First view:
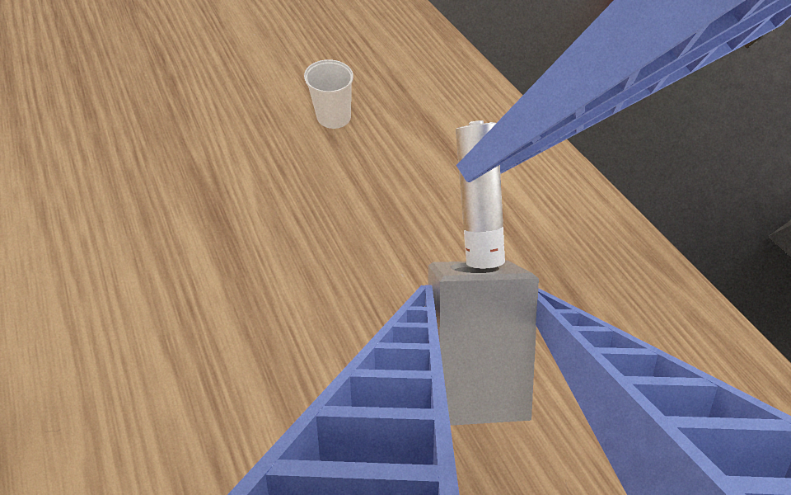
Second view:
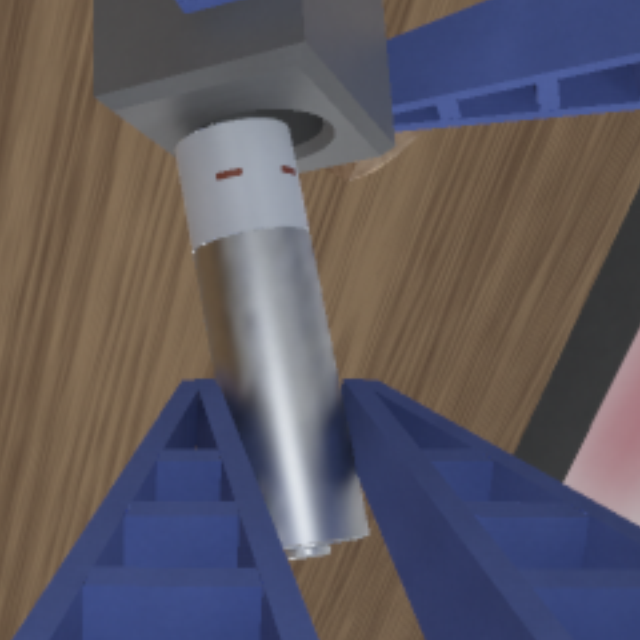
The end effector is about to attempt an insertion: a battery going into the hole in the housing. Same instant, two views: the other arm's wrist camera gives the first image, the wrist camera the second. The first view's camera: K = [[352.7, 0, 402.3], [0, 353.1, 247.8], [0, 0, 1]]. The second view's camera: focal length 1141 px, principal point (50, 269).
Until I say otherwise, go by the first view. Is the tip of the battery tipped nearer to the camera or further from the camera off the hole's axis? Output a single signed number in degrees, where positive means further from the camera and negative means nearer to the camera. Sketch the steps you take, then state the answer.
Tip at (485, 263)
50 mm back along its center line: (476, 125)
If it were straight, that would be at (489, 126)
The difference has a component of 3.1 px nearer to the camera
At about 0.51 px/mm, that's 3.1 / 0.51 = 6.1 mm
Its back end leans asin(6.1 / 50) = 7° that way, so its tip points further from the camera
So: +7
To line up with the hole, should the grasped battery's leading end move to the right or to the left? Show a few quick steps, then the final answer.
Tip at (485, 263), hole at (474, 267)
Gap along the axis ≈ 1.1 mm
Pushed straight in, it lands at (485, 266)
Its miss has a component of 11.1 px to the right
Scale that way ≈ 2.71 px/mm
Offset = 11.1 / 2.71 = 4.1 mm
So: Left
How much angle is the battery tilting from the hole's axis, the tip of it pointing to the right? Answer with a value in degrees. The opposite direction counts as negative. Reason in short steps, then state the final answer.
Tip at (485, 263)
50 mm back along its center line: (476, 125)
If it were straight, that would be at (489, 126)
The difference has a component of 13.1 px to the left
At about 2.92 px/mm, that's 13.1 / 2.92 = 4.5 mm
Its back end leans asin(4.5 / 50) = 5° that way, so its tip points to the right
So: +5
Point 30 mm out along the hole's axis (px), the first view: (476, 186)
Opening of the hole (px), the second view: (262, 138)
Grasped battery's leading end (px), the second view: (231, 137)
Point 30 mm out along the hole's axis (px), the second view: (274, 369)
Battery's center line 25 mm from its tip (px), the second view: (267, 332)
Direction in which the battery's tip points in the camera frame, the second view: [-0.14, -0.96, 0.23]
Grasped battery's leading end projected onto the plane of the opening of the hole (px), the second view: (230, 129)
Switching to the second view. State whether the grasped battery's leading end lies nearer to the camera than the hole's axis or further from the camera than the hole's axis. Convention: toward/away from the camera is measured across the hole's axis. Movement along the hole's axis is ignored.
Nearer
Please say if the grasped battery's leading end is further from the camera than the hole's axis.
No
